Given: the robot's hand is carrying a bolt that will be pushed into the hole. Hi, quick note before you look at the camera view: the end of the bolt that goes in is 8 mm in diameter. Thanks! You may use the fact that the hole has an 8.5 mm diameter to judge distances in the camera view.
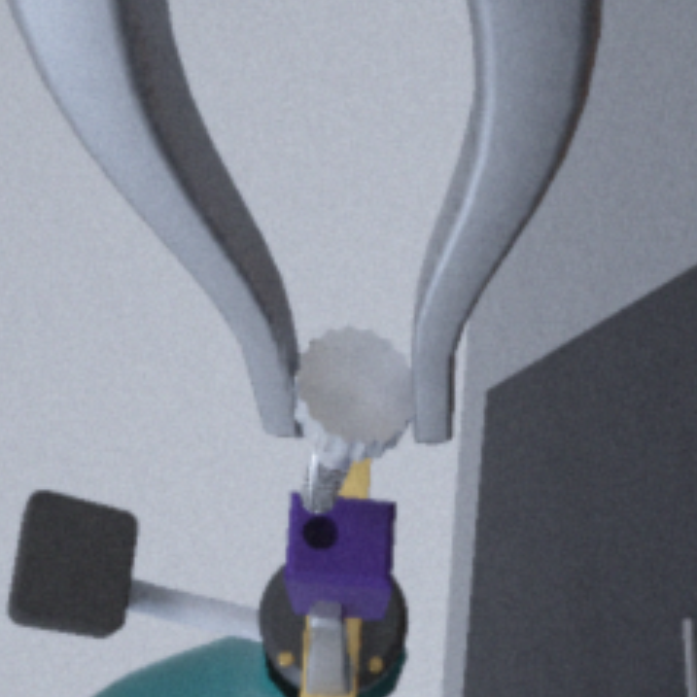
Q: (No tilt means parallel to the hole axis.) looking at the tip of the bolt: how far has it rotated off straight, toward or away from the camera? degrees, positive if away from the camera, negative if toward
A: +1.6°
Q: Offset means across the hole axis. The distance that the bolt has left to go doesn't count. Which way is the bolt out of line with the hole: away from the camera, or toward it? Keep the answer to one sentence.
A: It is out of line away from the camera.
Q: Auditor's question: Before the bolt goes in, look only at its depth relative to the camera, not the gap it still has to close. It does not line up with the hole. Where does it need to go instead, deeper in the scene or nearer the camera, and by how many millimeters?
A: Nearer the camera, 4.7 mm
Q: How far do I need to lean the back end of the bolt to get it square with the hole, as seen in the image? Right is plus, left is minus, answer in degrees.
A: -8.7°
